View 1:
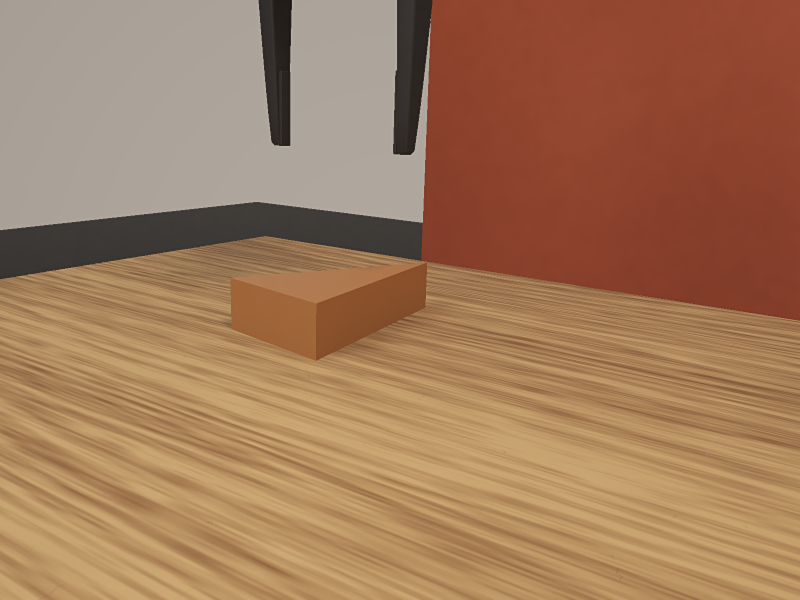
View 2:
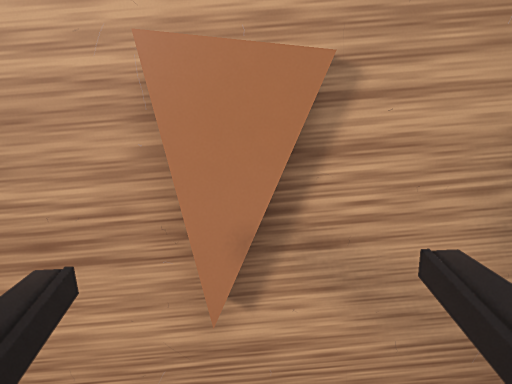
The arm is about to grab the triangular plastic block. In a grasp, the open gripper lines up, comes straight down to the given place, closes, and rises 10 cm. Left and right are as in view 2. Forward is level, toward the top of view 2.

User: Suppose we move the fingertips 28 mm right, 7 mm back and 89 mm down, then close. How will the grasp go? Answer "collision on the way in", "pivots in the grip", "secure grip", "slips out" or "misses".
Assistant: collision on the way in
